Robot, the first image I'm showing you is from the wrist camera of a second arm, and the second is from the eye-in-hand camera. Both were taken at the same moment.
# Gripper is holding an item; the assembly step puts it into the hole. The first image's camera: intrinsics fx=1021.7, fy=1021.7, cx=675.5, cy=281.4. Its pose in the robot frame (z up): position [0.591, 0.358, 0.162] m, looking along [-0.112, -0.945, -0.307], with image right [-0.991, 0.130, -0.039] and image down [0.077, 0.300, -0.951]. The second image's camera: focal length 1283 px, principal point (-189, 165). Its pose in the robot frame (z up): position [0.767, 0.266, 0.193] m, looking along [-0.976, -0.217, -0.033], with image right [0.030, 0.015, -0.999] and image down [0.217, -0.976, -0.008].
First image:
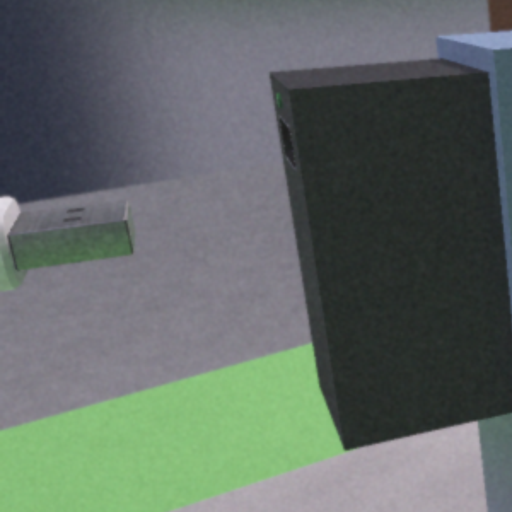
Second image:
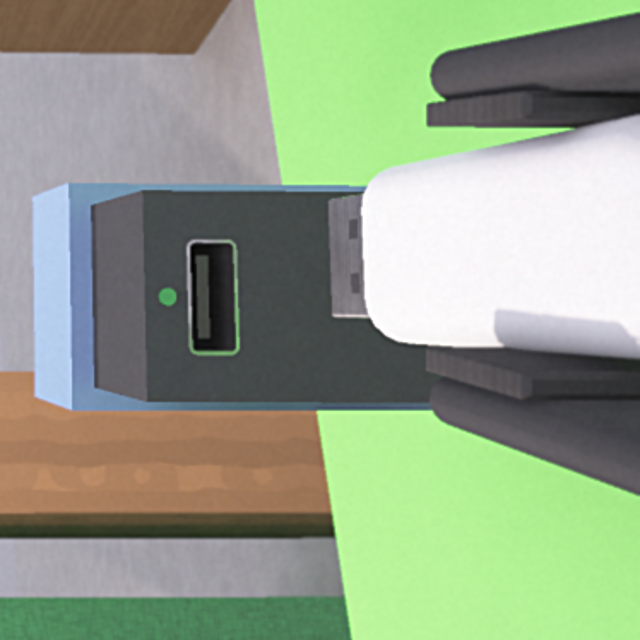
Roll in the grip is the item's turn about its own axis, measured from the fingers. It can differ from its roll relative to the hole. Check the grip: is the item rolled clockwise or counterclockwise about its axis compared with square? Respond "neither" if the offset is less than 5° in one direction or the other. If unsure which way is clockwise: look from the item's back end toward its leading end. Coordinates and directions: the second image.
neither
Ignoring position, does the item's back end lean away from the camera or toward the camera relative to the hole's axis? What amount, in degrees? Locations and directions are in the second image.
0°
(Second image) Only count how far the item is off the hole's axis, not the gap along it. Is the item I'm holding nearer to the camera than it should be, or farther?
It's farther than it should be.
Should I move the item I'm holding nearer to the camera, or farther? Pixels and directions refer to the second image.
I should move it nearer.
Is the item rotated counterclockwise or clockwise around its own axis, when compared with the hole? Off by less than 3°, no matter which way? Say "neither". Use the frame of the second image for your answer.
neither
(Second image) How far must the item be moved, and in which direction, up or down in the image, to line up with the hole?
3.6 mm down
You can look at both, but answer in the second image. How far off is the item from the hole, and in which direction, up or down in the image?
3.6 mm up
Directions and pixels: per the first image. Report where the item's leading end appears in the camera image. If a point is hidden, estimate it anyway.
(131, 226)
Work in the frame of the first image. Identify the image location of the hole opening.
(287, 142)
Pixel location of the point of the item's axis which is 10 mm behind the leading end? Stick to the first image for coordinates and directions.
(37, 238)
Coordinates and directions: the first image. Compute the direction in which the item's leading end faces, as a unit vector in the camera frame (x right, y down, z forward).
[0.90, -0.17, 0.41]
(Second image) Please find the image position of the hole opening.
(212, 297)
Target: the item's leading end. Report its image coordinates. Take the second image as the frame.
(350, 258)
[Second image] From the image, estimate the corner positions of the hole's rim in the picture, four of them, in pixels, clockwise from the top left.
(189, 242), (233, 242), (236, 351), (192, 351)
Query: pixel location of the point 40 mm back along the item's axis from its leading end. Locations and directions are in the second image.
(604, 240)
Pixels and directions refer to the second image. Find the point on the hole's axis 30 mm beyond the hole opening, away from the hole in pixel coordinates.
(323, 296)
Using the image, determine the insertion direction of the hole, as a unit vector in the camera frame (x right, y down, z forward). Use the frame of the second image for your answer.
[-0.03, 0.10, 0.99]
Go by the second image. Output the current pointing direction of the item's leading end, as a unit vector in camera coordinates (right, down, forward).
[-0.03, 0.10, 0.99]
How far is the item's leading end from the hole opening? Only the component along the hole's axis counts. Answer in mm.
19.6 mm
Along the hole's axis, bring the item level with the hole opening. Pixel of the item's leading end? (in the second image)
(275, 263)
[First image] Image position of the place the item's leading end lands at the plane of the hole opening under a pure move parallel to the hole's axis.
(300, 204)
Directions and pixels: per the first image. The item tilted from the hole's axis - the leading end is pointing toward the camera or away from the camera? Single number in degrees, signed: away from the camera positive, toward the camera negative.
0
